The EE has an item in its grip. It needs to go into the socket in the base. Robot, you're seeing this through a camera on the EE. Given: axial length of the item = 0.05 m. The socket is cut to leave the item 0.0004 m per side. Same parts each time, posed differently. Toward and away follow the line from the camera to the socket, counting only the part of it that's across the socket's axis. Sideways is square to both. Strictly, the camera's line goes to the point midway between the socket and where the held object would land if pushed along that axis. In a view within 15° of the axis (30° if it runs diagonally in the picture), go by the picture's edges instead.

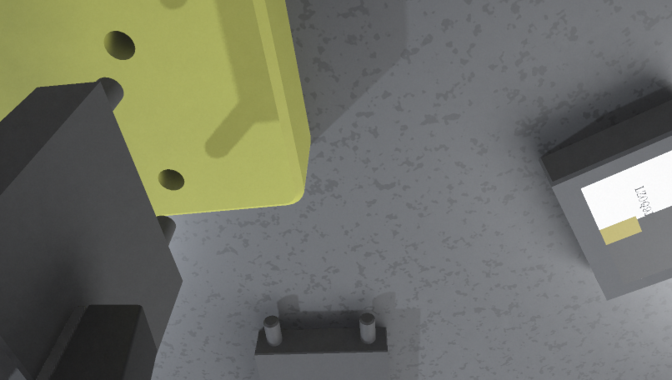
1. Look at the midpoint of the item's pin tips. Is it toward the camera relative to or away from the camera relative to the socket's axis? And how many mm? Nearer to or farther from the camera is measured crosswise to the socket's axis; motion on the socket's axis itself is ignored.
away, 2.7 mm
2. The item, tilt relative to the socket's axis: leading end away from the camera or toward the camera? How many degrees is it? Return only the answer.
0°
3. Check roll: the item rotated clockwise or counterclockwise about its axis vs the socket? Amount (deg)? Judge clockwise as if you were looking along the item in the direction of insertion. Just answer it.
clockwise, 1°
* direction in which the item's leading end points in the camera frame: [0.01, -0.59, 0.81]

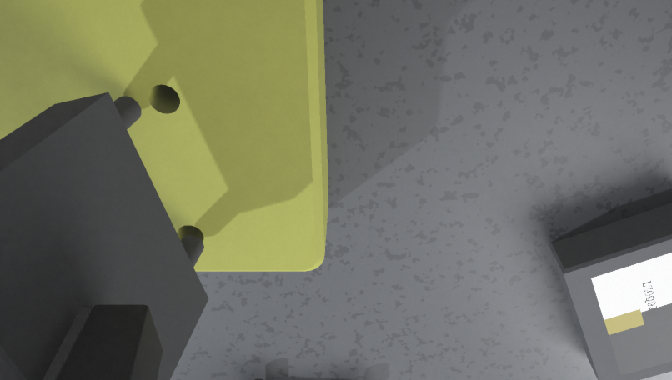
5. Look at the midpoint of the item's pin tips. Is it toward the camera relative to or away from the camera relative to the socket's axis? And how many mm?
away, 2.1 mm
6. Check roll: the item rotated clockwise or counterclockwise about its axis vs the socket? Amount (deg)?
counterclockwise, 14°
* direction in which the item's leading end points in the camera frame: [0.10, -0.50, 0.86]

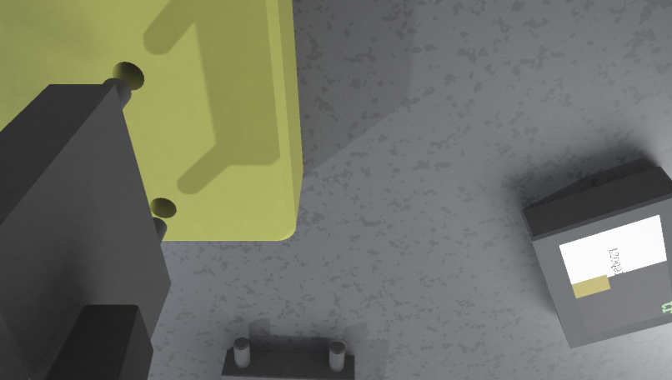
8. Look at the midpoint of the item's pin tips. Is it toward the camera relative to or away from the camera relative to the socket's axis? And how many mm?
0.0 mm
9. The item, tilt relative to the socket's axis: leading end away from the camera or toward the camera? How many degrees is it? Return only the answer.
0°
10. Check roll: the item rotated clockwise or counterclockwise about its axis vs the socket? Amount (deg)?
0°
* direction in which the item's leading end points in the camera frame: [0.00, -0.58, 0.81]

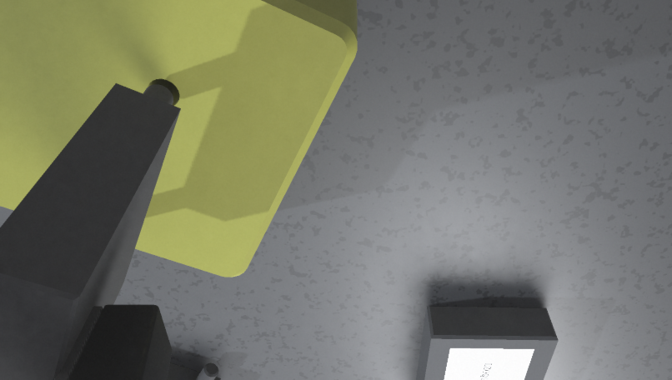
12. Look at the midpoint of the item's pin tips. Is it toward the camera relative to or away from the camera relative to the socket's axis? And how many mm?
toward, 0.2 mm
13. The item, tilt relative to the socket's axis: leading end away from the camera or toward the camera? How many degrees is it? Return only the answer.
0°
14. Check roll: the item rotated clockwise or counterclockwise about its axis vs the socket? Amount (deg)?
0°
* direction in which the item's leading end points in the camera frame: [0.00, -0.59, 0.81]

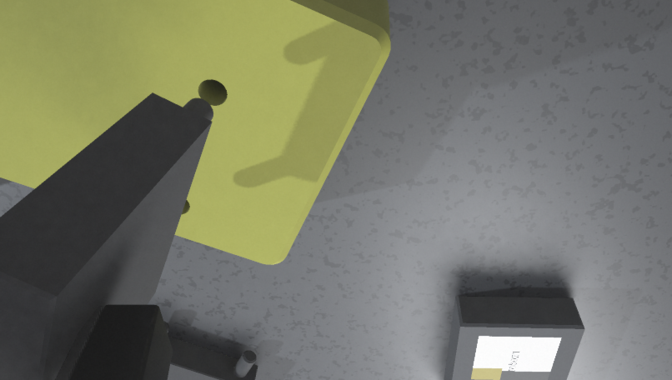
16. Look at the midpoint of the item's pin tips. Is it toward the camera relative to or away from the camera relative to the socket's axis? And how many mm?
toward, 2.2 mm
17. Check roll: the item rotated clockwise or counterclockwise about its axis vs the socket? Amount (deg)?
0°
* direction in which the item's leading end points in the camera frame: [0.18, -0.53, 0.83]

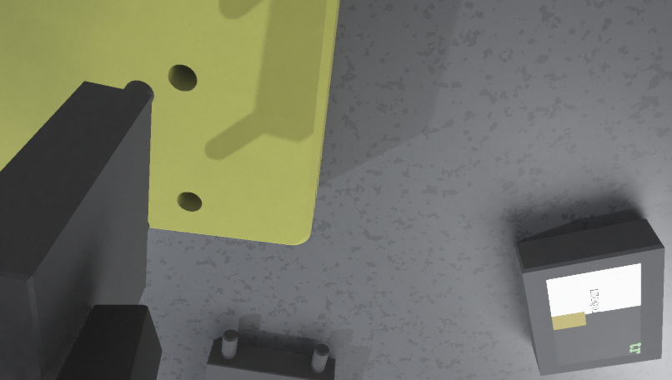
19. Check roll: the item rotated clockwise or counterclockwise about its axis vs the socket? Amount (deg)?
clockwise, 6°
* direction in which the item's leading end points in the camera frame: [0.00, -0.58, 0.81]

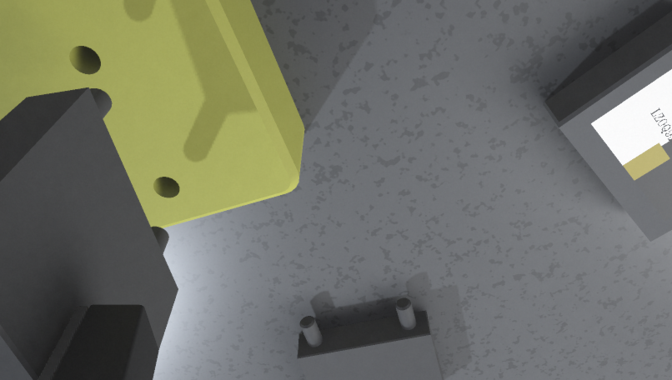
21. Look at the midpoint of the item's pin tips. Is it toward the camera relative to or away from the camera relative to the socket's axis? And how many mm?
away, 2.1 mm
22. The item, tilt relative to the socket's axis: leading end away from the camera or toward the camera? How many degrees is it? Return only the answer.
away, 2°
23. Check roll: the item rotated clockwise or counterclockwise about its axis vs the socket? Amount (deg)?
clockwise, 10°
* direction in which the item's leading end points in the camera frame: [-0.04, -0.54, 0.84]

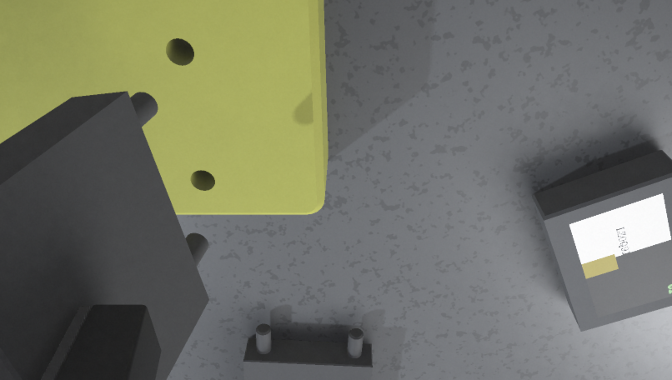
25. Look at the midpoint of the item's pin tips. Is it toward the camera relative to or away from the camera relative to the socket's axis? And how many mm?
away, 2.8 mm
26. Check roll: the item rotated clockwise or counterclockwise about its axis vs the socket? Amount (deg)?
counterclockwise, 10°
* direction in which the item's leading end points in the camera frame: [0.15, -0.51, 0.85]
